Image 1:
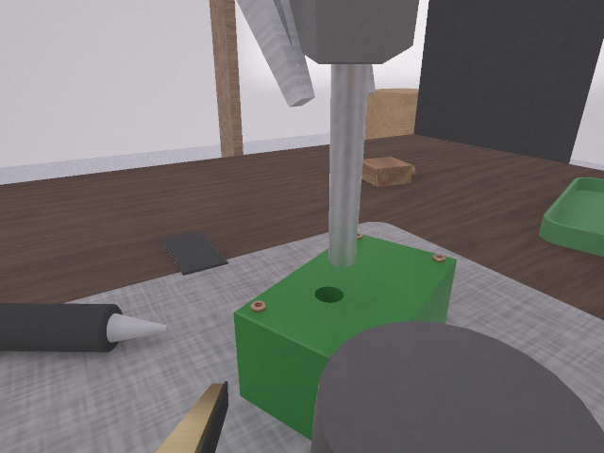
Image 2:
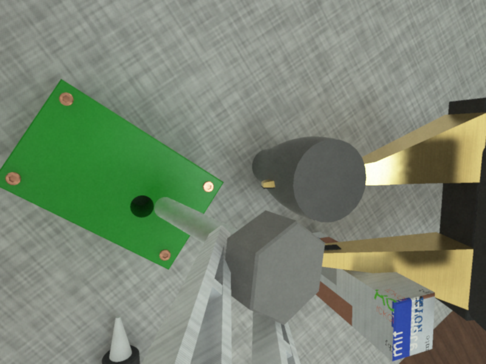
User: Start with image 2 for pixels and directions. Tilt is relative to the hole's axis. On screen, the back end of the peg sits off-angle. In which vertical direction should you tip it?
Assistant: Up
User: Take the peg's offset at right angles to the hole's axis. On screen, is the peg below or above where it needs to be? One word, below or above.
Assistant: above
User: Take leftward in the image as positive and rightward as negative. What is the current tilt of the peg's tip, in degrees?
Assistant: 17°
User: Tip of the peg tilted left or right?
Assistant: Left
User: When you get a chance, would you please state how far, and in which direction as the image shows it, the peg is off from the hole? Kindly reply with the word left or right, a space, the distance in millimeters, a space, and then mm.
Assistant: right 7.4 mm
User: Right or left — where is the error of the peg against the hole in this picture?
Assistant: Right
